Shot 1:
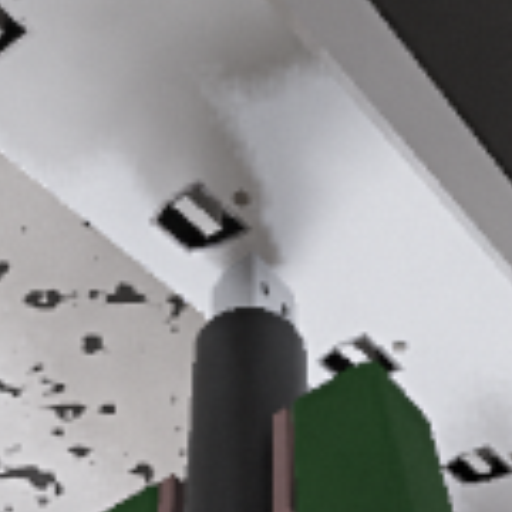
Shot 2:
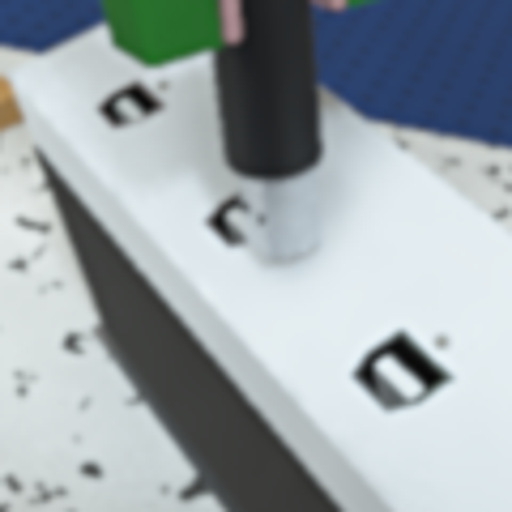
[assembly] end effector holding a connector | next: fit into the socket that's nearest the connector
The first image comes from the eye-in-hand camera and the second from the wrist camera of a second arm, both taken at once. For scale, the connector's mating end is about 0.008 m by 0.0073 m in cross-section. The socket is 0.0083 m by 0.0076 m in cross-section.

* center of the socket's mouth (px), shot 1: (196, 221)
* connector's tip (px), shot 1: (250, 287)
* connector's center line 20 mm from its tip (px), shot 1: (249, 396)
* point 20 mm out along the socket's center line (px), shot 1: (184, 363)
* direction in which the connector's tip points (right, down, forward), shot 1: [0.00, -0.72, 0.70]
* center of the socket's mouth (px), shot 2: (243, 219)
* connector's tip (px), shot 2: (282, 242)
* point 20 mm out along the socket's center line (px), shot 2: (215, 107)
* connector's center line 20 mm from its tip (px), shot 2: (267, 100)
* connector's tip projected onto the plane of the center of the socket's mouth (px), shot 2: (285, 258)
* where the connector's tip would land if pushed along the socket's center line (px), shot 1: (251, 267)

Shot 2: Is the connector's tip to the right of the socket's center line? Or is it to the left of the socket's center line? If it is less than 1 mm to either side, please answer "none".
right

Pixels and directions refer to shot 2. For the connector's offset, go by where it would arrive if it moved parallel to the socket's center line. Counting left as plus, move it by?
4 mm

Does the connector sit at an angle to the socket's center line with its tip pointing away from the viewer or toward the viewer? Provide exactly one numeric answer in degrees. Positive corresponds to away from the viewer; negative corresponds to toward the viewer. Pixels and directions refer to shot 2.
-15

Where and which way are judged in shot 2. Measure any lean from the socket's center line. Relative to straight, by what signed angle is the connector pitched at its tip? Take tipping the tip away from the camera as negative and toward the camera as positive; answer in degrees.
+15°

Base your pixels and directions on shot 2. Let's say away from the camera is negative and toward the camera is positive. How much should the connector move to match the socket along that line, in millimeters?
-9 mm

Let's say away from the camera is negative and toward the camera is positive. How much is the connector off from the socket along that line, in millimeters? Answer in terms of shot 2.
+9 mm

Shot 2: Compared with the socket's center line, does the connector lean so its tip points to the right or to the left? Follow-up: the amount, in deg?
6 deg left

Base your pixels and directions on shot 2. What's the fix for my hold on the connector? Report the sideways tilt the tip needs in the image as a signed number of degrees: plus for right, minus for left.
6°

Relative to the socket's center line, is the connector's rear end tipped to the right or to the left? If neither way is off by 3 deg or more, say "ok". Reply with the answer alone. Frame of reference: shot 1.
ok

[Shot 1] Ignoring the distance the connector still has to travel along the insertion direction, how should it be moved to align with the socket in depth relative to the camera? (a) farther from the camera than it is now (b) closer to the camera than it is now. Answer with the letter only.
b

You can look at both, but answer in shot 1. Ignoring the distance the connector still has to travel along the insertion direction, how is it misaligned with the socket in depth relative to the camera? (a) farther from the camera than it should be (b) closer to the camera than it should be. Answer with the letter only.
a
